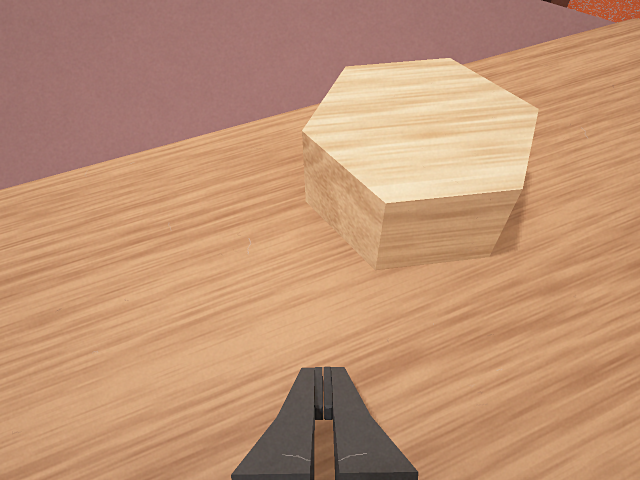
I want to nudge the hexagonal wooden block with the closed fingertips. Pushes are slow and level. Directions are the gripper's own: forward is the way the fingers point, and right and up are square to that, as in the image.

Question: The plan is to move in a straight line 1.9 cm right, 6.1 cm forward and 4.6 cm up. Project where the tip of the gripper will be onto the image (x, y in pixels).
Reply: (371, 173)

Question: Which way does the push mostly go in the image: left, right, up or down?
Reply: up

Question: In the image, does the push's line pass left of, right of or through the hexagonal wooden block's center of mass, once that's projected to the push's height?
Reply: Left of it

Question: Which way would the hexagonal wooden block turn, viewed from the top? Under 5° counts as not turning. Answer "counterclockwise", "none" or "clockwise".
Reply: clockwise

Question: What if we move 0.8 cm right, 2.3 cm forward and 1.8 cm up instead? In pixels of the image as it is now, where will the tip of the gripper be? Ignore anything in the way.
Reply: (347, 281)

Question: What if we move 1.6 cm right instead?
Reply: (380, 371)

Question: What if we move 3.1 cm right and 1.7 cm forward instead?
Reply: (422, 341)
